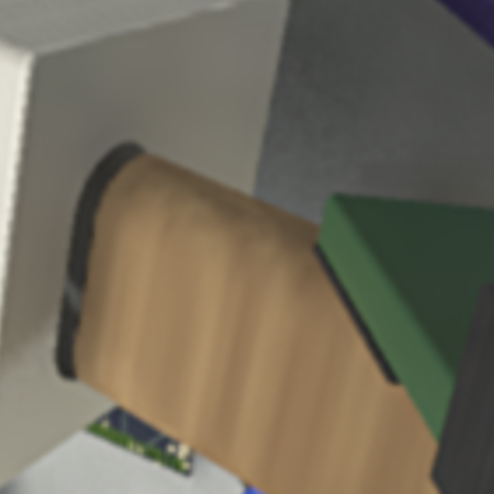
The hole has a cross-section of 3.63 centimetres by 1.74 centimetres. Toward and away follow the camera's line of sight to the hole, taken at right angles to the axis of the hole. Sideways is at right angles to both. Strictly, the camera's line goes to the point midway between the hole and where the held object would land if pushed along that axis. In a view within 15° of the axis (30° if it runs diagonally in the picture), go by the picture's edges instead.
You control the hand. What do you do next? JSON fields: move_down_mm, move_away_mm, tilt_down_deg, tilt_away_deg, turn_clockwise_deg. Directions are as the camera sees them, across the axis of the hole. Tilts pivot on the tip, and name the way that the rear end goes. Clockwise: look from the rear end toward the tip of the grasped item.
{"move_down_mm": 0.2, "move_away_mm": -0.3, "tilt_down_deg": 0, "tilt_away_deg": 0, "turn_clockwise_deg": 0}
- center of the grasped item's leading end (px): (113, 267)
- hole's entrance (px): (103, 263)
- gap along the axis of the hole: 1.6 mm
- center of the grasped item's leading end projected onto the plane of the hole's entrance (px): (104, 262)
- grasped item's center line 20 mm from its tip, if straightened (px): (241, 332)
